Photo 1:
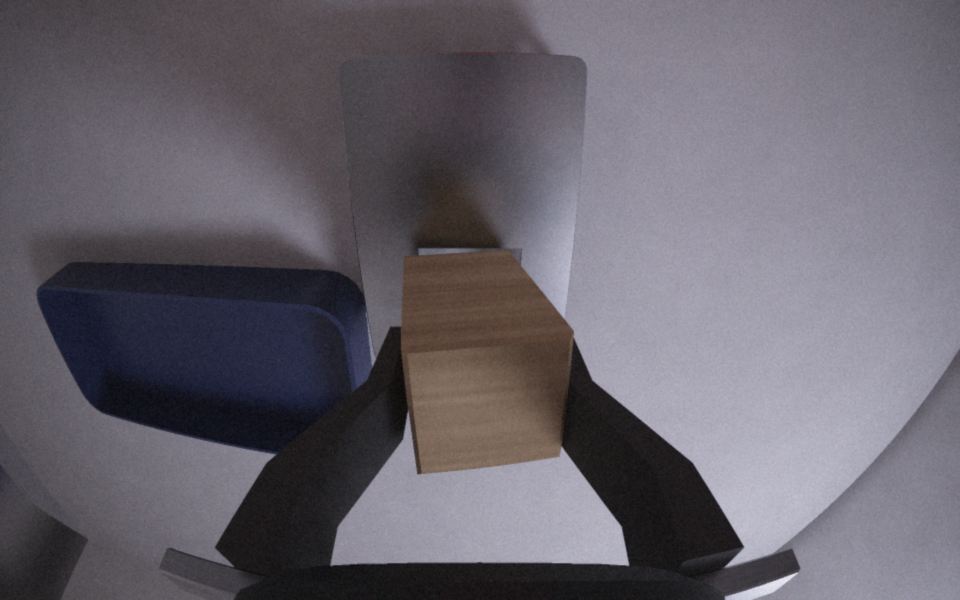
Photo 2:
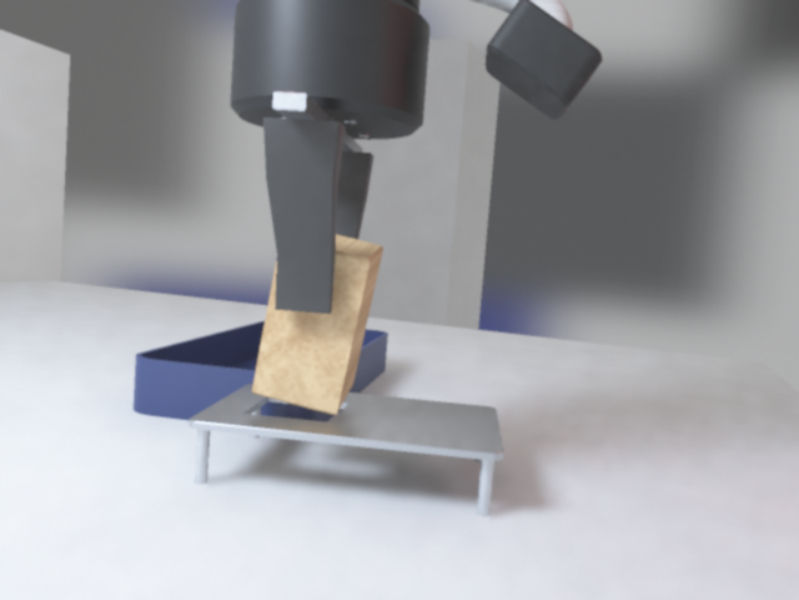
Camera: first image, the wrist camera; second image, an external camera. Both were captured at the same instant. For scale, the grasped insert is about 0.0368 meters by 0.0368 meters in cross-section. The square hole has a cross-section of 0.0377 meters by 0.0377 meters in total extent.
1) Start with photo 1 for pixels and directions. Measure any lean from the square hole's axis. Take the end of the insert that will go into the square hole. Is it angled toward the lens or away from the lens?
Away from the lens
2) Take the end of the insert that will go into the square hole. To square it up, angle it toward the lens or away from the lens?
Toward the lens
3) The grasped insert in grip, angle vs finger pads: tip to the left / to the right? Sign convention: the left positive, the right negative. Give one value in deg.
9
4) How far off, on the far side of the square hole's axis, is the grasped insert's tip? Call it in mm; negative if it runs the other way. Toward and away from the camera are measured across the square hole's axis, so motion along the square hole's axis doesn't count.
-0.8
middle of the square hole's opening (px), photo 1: [470, 293]
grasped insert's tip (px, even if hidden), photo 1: [457, 300]
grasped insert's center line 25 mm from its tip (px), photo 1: [466, 330]
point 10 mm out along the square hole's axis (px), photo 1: [469, 307]
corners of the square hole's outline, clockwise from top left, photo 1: [417, 248], [521, 248], [517, 333], [424, 333]
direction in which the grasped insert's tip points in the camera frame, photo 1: [-0.16, -0.37, 0.91]
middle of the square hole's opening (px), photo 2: [298, 407]
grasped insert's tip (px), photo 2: [304, 390]
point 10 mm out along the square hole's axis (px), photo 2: [300, 385]
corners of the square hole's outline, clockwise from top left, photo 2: [242, 413], [268, 395], [348, 403], [332, 422]
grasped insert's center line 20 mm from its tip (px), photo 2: [313, 348]
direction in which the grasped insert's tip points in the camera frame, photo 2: [-0.22, 0.94, 0.24]
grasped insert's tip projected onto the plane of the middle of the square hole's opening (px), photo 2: [303, 406]
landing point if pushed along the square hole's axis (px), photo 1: [458, 290]
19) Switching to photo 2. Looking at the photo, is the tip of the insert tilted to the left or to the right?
To the left.
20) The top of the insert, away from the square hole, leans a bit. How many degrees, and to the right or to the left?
7° to the right
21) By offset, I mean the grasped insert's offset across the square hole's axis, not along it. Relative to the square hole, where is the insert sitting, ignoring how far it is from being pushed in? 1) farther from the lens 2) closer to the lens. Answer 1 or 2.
1
